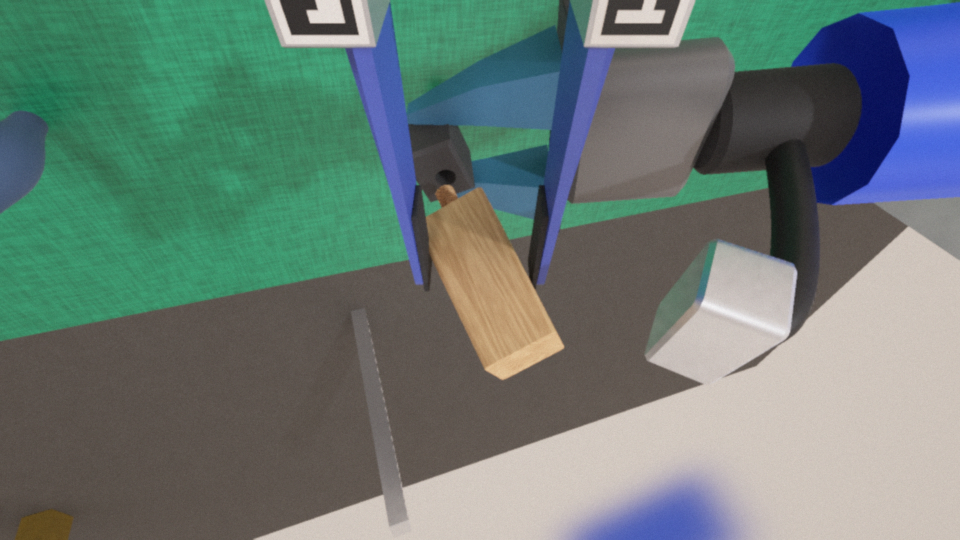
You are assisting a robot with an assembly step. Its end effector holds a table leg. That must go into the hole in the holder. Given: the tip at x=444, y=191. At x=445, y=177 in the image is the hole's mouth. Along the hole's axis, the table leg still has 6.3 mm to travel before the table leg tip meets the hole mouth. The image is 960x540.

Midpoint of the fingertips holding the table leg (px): x=480, y=275
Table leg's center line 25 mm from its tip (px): x=466, y=236
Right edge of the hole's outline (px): x=456, y=177
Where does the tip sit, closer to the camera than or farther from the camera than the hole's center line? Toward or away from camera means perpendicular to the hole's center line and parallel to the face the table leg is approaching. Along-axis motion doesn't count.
Farther
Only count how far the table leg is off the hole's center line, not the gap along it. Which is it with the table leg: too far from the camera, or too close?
Too far from the camera, 1.7 mm.
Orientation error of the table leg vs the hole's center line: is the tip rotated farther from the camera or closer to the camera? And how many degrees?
4 degrees closer
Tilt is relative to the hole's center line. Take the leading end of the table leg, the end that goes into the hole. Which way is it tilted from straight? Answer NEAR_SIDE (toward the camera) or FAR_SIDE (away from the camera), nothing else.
NEAR_SIDE
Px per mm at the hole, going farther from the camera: 1.8
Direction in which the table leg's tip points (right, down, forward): [-0.39, -0.79, 0.46]
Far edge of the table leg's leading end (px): x=444, y=197
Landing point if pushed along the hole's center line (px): x=443, y=180
